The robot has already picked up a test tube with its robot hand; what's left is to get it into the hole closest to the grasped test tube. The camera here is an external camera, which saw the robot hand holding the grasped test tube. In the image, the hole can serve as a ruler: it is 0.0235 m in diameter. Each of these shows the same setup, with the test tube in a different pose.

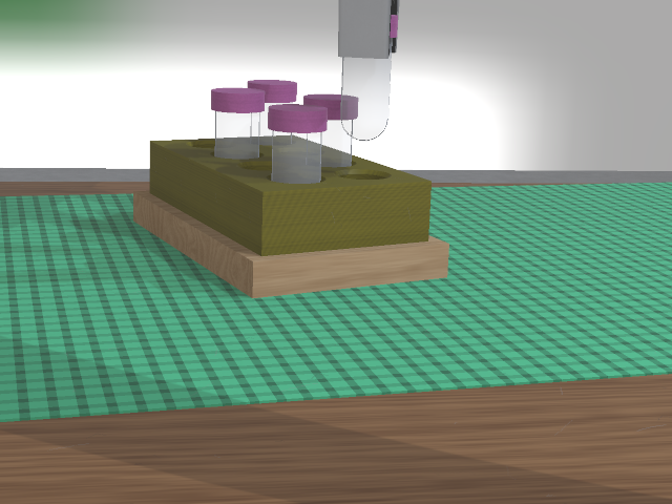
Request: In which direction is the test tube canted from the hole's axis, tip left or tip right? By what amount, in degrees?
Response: 0 degrees
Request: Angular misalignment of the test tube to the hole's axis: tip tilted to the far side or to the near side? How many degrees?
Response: 0 degrees
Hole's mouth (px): (362, 174)
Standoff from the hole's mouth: 16.1 mm

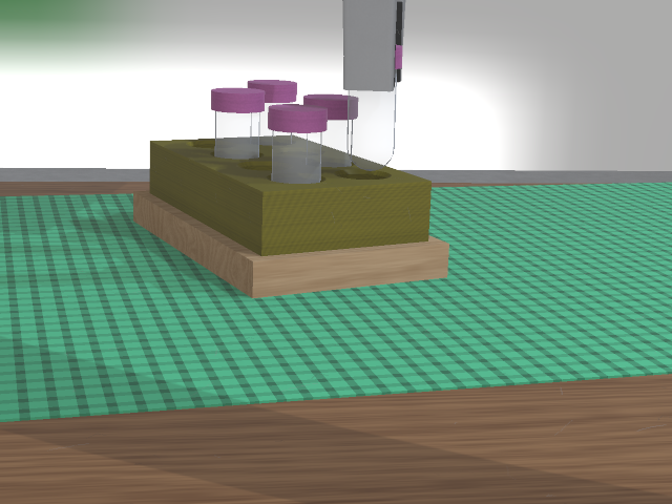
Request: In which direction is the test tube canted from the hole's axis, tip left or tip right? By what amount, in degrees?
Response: Right, 1 degree
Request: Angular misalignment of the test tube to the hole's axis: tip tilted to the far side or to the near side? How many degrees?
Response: Far side, 1 degree
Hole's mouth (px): (362, 174)
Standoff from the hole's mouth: 2.1 mm

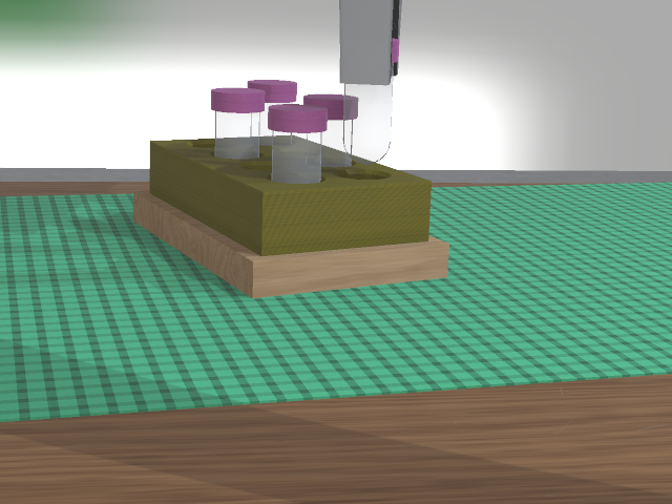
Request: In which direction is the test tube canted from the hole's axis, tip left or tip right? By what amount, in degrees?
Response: Right, 1 degree
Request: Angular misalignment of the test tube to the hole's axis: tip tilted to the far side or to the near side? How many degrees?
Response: Far side, 1 degree
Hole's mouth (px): (362, 174)
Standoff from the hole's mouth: 5.0 mm

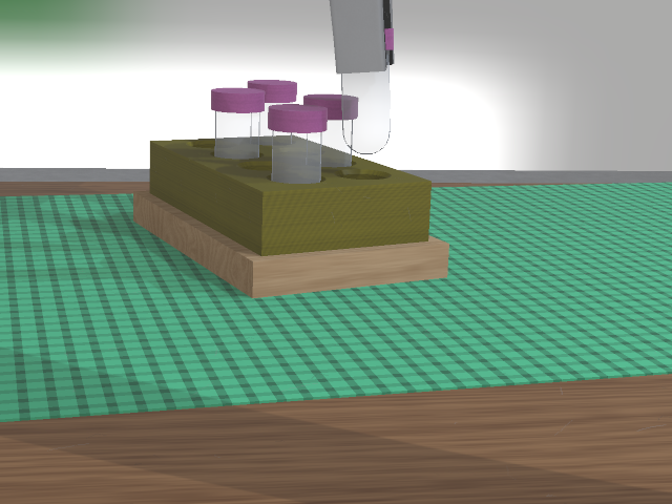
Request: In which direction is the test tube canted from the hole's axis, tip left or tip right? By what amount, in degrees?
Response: Right, 4 degrees
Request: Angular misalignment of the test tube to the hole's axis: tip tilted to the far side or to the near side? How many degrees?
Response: Near side, 3 degrees
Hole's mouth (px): (362, 174)
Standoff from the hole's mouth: 9.4 mm

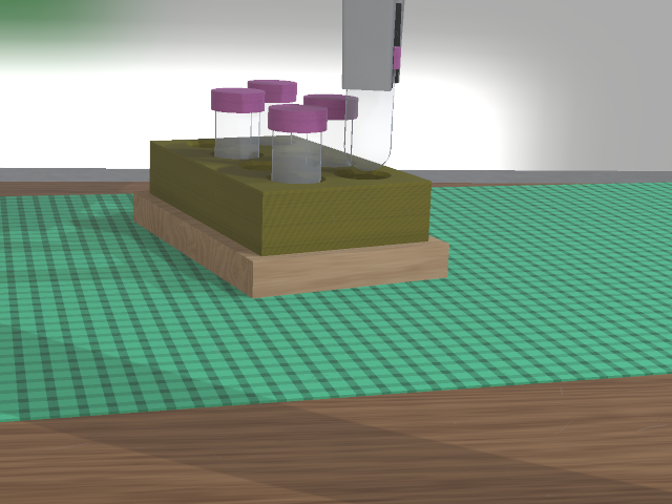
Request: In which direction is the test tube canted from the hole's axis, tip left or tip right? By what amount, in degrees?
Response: 0 degrees
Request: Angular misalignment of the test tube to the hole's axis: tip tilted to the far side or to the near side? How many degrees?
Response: Near side, 1 degree
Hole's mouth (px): (362, 174)
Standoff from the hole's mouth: 1.6 mm

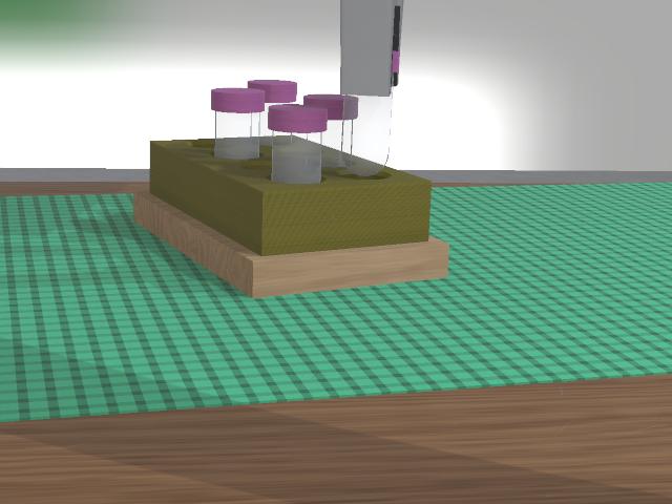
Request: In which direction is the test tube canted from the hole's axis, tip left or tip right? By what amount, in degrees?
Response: Left, 1 degree
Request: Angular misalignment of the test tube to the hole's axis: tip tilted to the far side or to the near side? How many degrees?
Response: Near side, 5 degrees
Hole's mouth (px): (362, 174)
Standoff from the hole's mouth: 0.4 mm

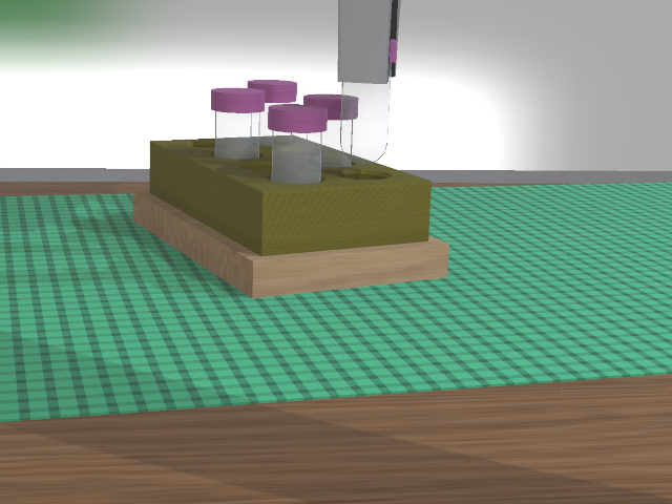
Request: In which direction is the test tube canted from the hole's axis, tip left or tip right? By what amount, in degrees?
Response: 0 degrees
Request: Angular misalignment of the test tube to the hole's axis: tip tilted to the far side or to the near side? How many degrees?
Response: 0 degrees
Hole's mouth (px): (362, 174)
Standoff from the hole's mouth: 4.9 mm

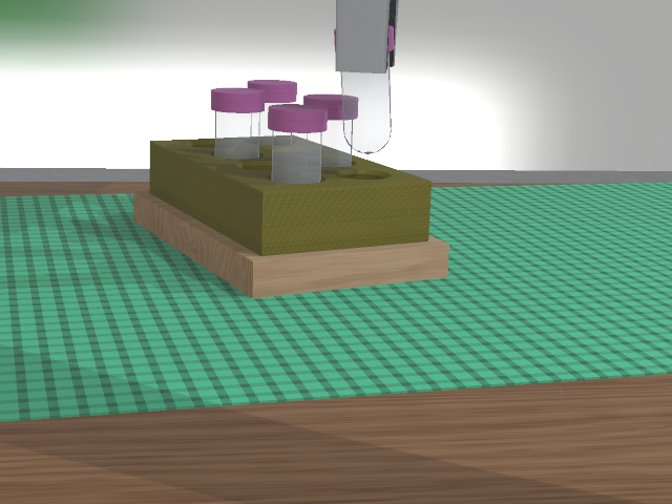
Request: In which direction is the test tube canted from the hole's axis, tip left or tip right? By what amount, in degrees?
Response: Right, 4 degrees
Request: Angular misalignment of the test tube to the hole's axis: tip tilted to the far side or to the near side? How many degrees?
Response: Far side, 5 degrees
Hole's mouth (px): (362, 174)
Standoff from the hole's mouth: 10.4 mm
